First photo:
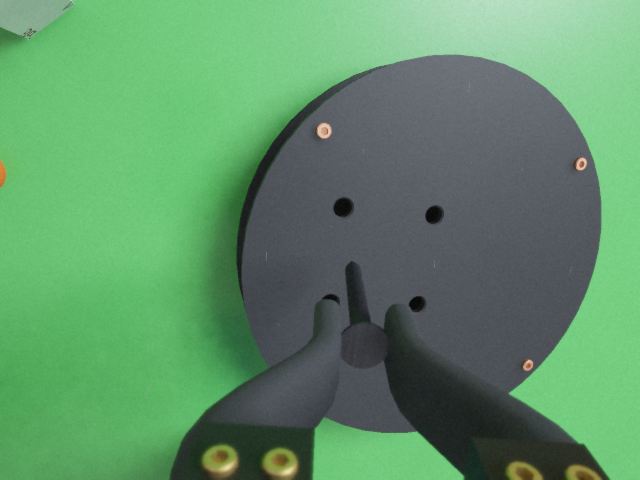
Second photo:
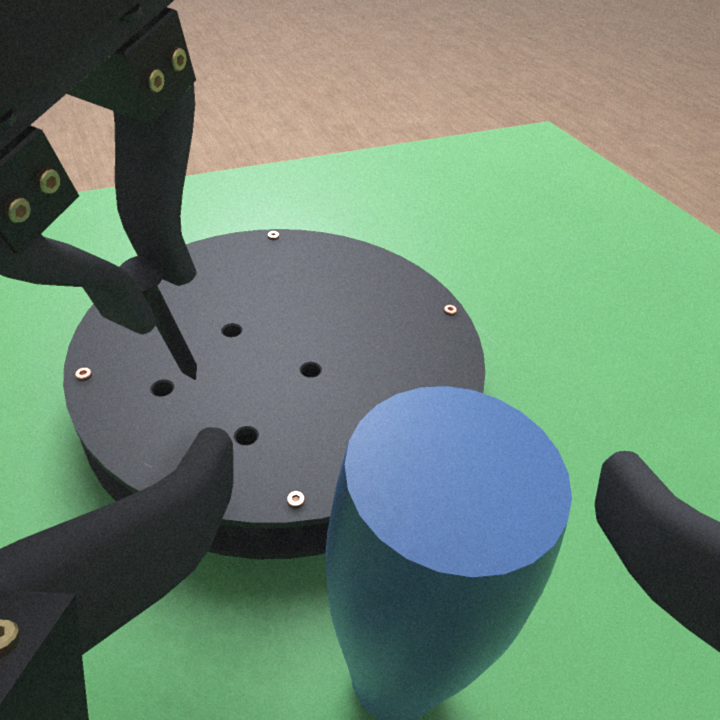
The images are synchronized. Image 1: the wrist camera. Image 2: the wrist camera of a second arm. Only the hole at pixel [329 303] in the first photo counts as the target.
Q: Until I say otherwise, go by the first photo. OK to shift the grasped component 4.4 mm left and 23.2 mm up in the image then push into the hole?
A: Not yet. That move goes the wrong way. Swing the grasped component's back end 16° right, pivoting on its tip. Shift the grasped component 4.4 mm left and 23.2 mm down in the image. Then slide it straight in.
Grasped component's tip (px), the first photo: [351, 261]
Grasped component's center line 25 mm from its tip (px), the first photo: [355, 288]
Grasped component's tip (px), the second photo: [195, 379]
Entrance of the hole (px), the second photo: [246, 435]
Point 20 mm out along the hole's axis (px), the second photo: [242, 399]
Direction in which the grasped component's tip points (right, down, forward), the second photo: [0.02, 0.51, 0.86]
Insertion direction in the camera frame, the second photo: [-0.07, 0.71, 0.70]
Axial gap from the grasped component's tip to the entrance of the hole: 14.6 mm
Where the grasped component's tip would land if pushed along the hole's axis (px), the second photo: [199, 405]
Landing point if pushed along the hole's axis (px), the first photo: [340, 250]
